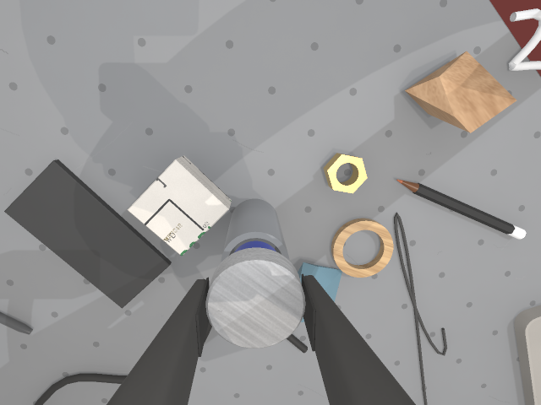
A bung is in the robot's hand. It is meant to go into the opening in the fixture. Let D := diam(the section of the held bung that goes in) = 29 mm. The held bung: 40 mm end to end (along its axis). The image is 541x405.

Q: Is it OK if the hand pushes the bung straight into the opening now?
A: Yes. It's lined up and straight, so push it straight in.
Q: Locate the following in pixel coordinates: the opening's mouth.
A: [255, 264]
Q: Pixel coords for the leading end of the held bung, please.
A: [255, 264]
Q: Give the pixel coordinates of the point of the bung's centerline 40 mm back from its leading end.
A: [256, 306]
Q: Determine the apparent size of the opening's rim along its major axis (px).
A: 56 px
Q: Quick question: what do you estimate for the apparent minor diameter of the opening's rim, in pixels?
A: 51 px
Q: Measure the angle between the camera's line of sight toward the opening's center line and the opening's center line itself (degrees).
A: 25 degrees
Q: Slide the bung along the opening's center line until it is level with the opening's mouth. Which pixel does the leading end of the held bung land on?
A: [255, 263]
